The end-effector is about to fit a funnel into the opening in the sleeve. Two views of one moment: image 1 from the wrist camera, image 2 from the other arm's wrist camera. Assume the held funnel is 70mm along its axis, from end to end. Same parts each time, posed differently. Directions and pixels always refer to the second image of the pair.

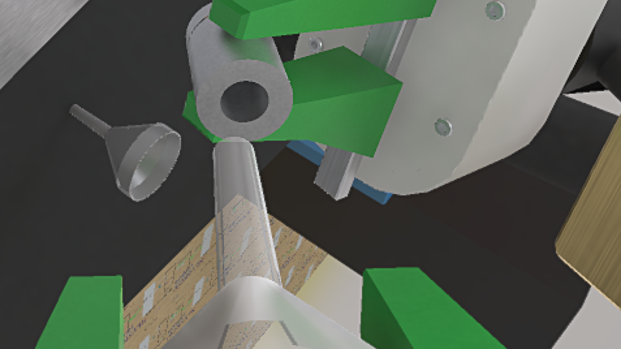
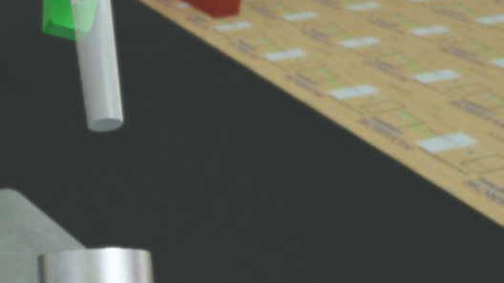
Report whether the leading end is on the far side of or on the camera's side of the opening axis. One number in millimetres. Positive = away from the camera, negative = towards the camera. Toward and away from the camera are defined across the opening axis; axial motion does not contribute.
7.9
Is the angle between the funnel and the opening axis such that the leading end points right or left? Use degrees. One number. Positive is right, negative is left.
2
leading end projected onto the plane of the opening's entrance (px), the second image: [116, 259]

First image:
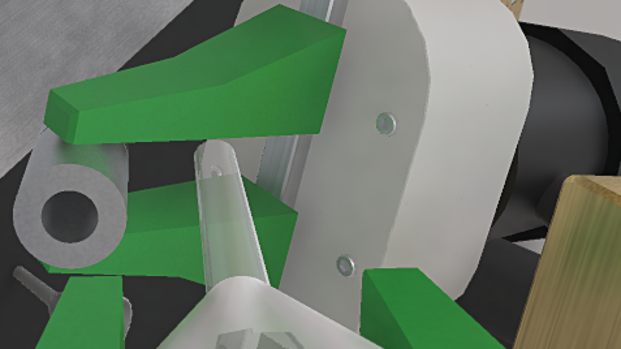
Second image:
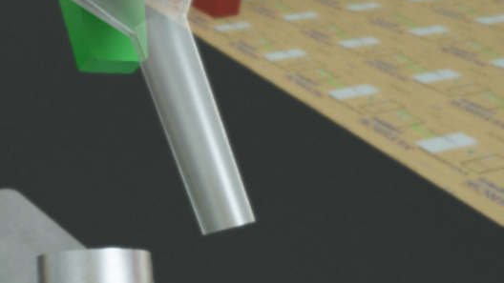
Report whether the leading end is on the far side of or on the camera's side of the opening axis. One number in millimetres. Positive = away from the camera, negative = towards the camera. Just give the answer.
-17.6
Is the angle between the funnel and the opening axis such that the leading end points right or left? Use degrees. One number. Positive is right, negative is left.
12
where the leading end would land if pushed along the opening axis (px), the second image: [229, 234]

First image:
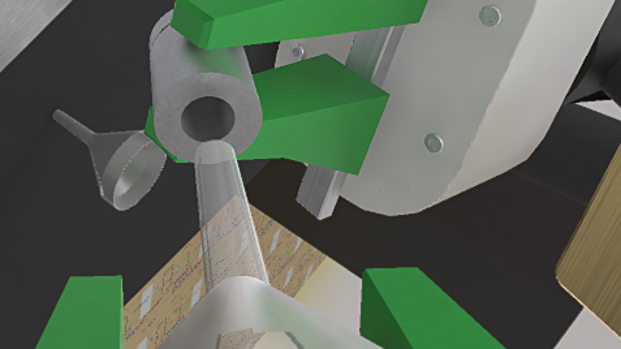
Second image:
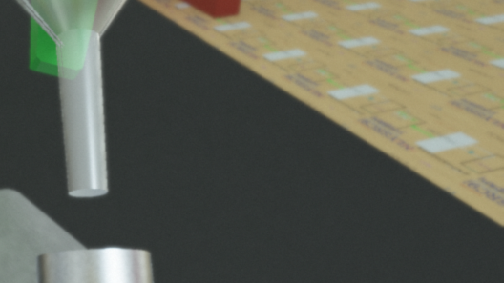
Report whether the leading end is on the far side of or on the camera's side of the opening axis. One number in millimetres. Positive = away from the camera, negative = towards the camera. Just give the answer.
0.0
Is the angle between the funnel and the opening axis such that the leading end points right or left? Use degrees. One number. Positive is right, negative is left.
0
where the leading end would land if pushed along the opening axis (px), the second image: [92, 256]
